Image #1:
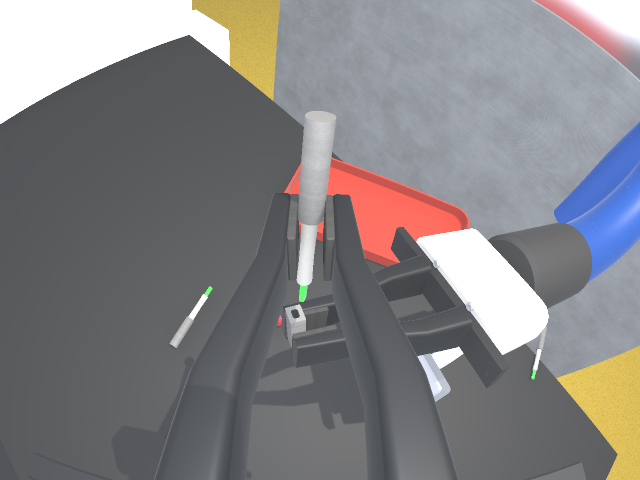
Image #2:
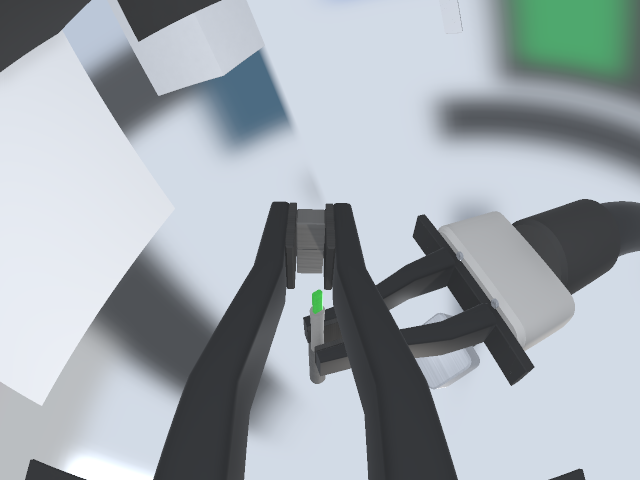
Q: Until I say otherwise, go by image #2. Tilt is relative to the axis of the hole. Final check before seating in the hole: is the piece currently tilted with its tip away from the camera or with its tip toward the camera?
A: It is tilted with its tip 4° away from the camera.
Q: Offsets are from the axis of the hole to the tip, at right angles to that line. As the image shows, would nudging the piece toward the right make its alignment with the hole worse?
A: Yes
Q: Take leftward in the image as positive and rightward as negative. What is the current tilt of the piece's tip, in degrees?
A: 2°
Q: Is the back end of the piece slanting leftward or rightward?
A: It slants rightward.
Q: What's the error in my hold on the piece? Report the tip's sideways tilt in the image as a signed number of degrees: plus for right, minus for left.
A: -2°
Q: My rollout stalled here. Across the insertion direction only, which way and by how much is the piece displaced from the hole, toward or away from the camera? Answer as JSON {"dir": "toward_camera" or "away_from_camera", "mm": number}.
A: {"dir": "toward_camera", "mm": 2.5}
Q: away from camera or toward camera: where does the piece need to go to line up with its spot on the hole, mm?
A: away from camera, 2.5 mm
